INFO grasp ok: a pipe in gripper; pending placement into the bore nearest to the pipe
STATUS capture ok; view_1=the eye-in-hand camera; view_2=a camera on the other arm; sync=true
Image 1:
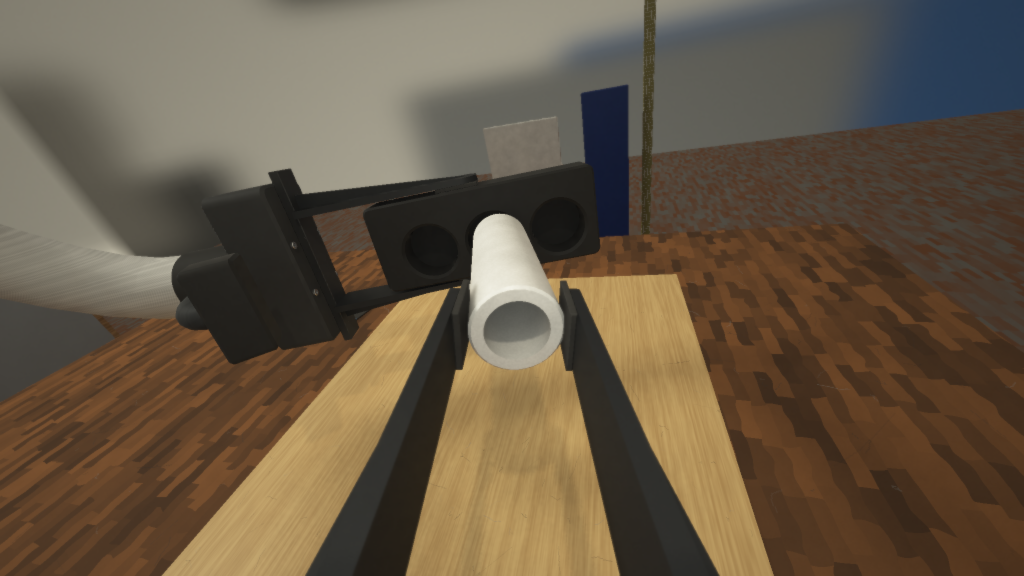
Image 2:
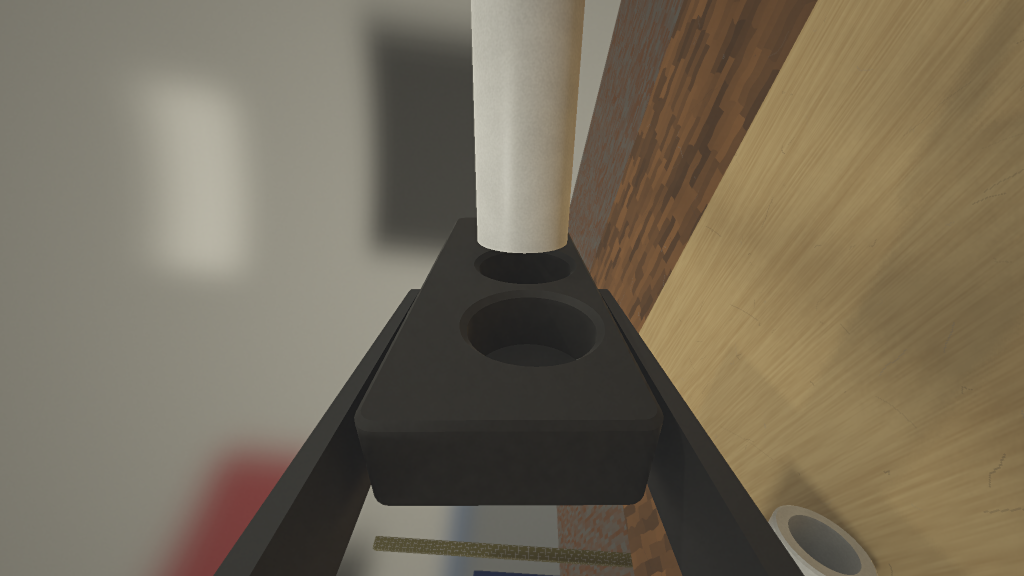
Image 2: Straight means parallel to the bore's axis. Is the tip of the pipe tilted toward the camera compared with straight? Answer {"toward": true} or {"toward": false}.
{"toward": true}

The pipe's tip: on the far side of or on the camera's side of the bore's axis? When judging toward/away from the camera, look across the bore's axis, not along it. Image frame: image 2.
Far side

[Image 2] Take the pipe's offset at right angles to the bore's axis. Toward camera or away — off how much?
4 mm away from the camera.
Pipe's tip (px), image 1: [500, 240]
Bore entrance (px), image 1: [494, 239]
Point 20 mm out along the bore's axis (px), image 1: [494, 249]
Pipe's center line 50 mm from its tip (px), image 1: [505, 267]
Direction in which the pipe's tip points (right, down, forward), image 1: [-0.08, -0.41, 0.91]
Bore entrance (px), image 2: [525, 262]
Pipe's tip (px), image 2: [522, 239]
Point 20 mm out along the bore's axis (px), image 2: [526, 211]
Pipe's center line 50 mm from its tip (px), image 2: [525, 93]
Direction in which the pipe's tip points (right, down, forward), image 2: [-0.01, 0.92, 0.39]
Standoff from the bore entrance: 8 mm
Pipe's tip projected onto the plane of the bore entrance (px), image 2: [521, 258]
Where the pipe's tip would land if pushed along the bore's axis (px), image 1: [500, 237]

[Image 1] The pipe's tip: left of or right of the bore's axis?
Right

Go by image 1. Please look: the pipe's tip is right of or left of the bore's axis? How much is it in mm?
Right, 4 mm

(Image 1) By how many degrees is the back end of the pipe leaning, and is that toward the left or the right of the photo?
3°, toward the right.

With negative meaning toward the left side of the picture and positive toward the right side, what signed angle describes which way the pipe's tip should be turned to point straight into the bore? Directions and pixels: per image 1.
+3°
